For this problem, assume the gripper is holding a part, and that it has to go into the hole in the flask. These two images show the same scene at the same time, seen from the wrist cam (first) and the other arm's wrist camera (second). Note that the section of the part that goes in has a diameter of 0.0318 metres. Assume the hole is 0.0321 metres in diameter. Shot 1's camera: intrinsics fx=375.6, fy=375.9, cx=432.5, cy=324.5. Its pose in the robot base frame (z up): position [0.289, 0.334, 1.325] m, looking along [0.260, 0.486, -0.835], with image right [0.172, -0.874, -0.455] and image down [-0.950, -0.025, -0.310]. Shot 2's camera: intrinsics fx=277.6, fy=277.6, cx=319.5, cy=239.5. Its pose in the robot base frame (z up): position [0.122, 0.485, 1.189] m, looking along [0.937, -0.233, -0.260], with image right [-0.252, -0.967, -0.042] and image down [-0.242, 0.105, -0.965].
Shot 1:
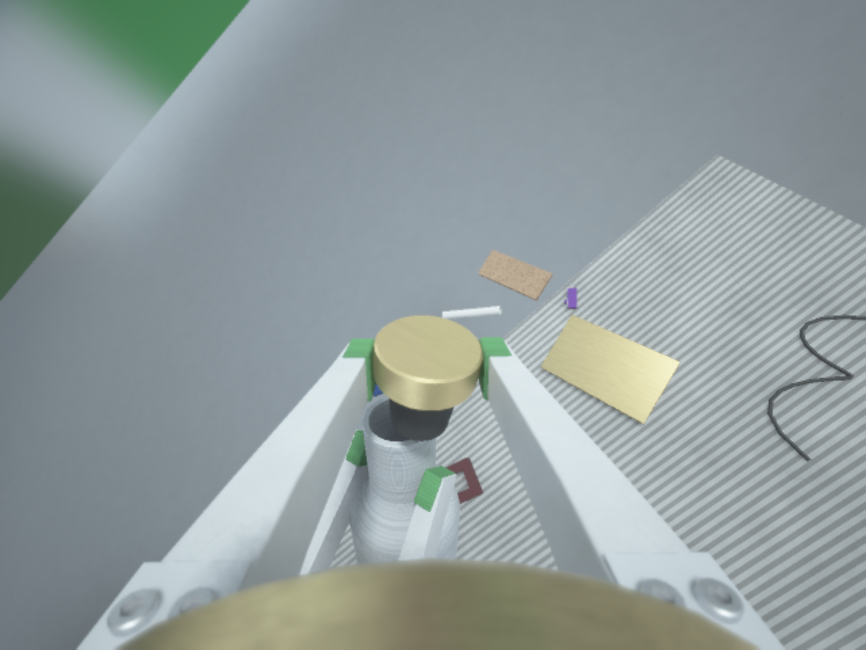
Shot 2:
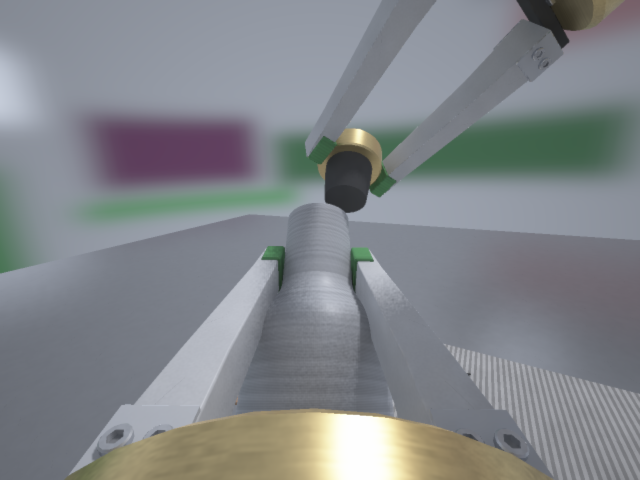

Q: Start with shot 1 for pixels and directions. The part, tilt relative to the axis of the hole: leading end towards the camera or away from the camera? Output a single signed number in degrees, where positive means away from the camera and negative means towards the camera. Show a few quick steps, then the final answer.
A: Leading end at (419, 417)
30 mm back along its center line: (426, 369)
If it were straight, that would be at (418, 365)
The difference has a component of 3.2 px towards the camera
At about 1.4 px/mm, that's 3.2 / 1.4 = 2.3 mm
Its back end leans asin(2.3 / 30) = 4° that way, so its leading end points away from the camera
Final answer: 4

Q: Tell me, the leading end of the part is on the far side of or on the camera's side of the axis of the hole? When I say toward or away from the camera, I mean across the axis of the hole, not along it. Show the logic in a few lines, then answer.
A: Shot 1: leading end at (419, 417), hole at (399, 418)
Shot 2: leading end at (345, 199), hole at (318, 221)
Let g be the gap along the axis, d the offset away from shot 1's camera, and s the offset to the right in shot 1
s ≈ 10.0 mm
In shot 1 it looks -0.6 mm out along the axis: 0.72 g + 0.69 d - 0.02 s = -0.6
In shot 2 it looks 14.3 mm out along the axis: 0.82 g - 0.45 d - 0.36 s = 14.3
Solving: g = 13.7 mm, d = -14.9 mm
Final answer: Camera's side

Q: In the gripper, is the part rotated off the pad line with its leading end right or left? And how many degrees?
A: Left, 6 degrees

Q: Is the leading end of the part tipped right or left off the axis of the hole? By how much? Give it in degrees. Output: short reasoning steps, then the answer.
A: Leading end at (419, 417)
30 mm back along its center line: (426, 369)
If it were straight, that would be at (418, 365)
The difference has a component of 7.4 px right
At about 2.33 px/mm, that's 7.4 / 2.33 = 3.2 mm
Its back end leans asin(3.2 / 30) = 6° that way, so its leading end points left
Final answer: Left, 6 degrees

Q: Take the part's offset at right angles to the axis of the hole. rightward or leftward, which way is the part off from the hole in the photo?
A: rightward

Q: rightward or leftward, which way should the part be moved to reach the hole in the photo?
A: leftward
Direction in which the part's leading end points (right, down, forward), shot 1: [-0.11, 0.82, 0.56]
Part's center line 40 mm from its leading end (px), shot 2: (350, 157)
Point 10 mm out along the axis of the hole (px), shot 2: (318, 209)
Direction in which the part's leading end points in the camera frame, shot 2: [-0.14, 0.84, -0.52]
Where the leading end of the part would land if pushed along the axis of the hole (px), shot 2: (345, 217)
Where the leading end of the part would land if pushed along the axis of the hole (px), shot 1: (420, 438)
